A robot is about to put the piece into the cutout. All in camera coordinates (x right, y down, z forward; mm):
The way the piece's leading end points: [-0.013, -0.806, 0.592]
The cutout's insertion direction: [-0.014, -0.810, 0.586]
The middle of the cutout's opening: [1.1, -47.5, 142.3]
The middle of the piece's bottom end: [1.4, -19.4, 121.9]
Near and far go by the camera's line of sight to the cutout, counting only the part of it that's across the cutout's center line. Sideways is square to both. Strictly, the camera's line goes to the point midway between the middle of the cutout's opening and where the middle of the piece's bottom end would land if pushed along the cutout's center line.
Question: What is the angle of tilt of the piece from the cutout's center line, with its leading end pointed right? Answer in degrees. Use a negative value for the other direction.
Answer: 0.0

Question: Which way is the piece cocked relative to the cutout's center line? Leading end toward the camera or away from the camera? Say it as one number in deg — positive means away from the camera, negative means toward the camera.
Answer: 0.4

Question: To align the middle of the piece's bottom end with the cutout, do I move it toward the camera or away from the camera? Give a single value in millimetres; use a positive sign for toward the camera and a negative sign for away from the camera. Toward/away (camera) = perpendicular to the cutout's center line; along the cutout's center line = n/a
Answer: 0.0
